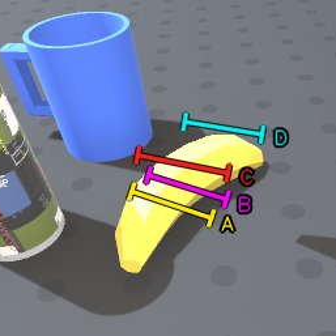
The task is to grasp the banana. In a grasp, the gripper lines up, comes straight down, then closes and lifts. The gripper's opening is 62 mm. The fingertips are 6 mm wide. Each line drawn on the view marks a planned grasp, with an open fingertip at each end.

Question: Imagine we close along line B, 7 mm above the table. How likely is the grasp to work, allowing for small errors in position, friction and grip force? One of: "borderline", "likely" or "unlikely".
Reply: likely
